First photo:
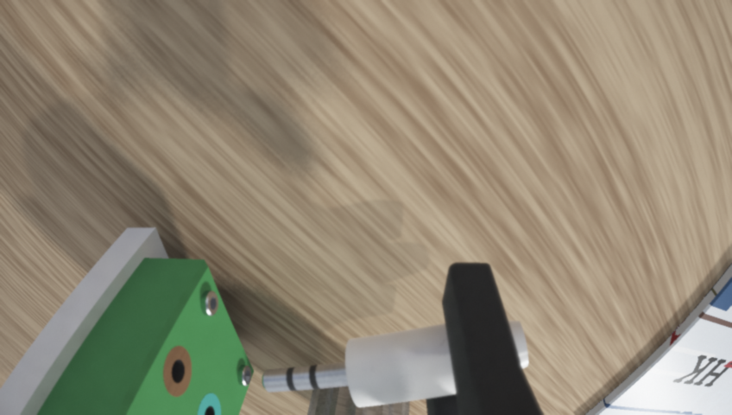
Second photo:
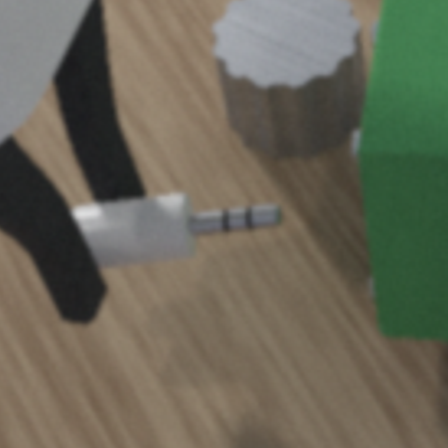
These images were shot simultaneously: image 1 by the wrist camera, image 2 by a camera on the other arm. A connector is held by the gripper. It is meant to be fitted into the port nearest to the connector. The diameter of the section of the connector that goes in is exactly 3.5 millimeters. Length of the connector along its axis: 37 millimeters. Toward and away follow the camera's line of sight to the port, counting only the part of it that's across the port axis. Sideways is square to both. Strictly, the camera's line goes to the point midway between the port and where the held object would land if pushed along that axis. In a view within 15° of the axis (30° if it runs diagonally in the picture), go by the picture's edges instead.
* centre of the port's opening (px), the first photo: [178, 371]
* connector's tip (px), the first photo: [265, 381]
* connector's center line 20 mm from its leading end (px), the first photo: [398, 367]
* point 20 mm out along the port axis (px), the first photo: [297, 386]
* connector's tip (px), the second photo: [281, 214]
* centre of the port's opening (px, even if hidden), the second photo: [374, 222]
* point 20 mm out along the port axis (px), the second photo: [241, 215]
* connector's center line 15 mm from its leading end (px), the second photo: [183, 226]
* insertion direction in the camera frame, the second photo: [0.99, 0.05, -0.13]
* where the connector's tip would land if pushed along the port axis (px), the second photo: [376, 219]
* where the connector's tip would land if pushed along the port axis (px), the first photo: [184, 370]
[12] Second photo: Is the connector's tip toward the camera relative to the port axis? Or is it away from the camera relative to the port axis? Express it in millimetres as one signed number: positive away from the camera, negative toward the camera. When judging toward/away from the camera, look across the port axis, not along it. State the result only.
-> 2.0
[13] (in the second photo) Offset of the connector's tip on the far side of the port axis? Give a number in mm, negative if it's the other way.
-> 2.0
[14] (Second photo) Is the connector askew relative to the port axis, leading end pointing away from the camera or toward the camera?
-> away
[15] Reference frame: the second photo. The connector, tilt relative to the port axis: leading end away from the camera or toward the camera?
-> away
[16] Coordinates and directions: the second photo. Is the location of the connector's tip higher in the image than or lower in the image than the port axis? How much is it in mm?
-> 0.4 mm higher
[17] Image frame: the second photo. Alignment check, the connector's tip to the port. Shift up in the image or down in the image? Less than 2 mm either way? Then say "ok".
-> ok
